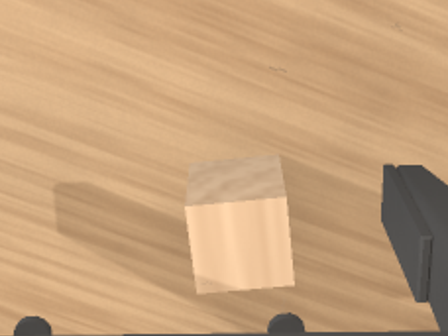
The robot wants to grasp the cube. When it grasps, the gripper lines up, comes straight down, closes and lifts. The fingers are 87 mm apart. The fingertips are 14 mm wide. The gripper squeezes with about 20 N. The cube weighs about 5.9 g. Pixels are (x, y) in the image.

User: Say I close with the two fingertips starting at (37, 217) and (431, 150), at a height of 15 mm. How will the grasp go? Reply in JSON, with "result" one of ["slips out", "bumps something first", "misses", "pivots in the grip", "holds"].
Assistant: {"result": "holds"}
